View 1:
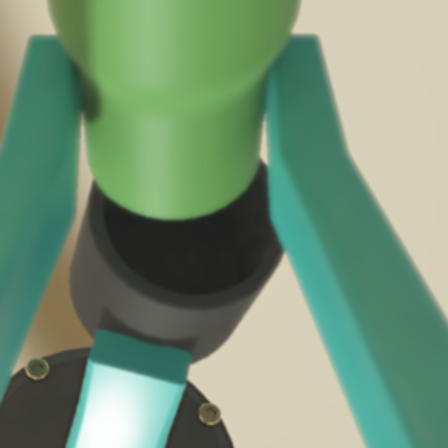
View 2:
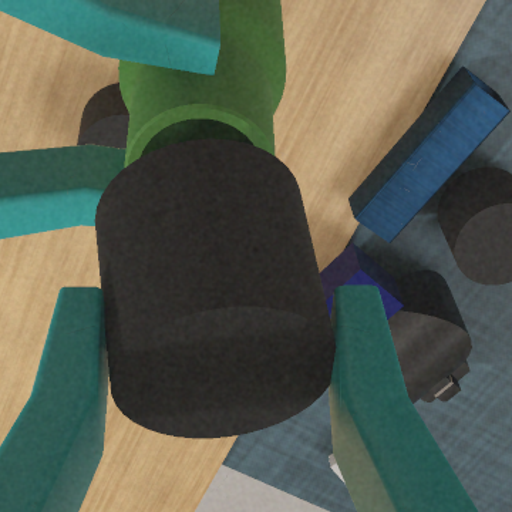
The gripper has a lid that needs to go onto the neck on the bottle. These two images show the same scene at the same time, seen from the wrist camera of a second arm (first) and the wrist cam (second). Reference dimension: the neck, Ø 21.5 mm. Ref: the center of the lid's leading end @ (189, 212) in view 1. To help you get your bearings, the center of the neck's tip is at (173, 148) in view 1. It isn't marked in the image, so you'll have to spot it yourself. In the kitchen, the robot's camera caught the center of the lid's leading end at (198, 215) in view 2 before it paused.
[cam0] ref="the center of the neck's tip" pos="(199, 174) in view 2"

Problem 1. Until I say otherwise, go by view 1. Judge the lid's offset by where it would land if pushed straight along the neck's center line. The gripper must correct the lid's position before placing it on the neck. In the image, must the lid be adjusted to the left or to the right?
To the left
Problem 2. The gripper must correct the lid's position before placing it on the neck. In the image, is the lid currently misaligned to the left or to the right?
To the right
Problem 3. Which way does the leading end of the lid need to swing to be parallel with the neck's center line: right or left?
left
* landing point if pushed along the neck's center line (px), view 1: (191, 152)
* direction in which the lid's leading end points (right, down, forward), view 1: [0.15, -0.44, -0.89]
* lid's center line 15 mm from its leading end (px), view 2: (212, 305)
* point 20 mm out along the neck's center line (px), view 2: (198, 262)
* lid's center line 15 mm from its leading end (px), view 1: (170, 255)
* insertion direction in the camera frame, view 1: [-0.02, -0.59, -0.80]
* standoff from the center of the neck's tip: 13.1 mm
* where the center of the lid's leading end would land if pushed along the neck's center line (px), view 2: (199, 159)
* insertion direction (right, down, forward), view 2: [0.03, -0.73, 0.68]
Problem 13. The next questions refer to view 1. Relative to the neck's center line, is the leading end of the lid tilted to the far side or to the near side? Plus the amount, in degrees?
10 degrees to the near side
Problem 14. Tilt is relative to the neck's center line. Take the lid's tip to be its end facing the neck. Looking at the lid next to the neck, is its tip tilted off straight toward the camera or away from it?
Its tip is tilted off toward the camera.
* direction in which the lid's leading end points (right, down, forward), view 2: [-0.11, -0.85, 0.52]
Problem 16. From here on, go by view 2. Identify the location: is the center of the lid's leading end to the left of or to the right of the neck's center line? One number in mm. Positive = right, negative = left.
-0.1
